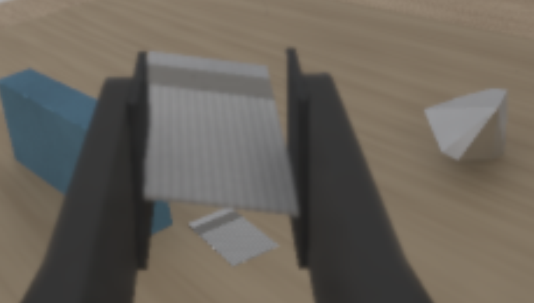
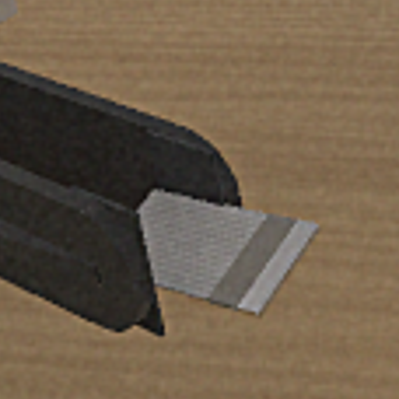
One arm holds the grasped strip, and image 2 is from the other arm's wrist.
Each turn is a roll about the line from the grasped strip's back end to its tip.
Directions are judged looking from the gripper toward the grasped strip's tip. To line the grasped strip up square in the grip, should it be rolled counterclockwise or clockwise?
counterclockwise
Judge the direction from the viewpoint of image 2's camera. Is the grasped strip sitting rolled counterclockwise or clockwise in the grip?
counterclockwise
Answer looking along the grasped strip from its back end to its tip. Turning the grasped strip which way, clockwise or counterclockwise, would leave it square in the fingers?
counterclockwise
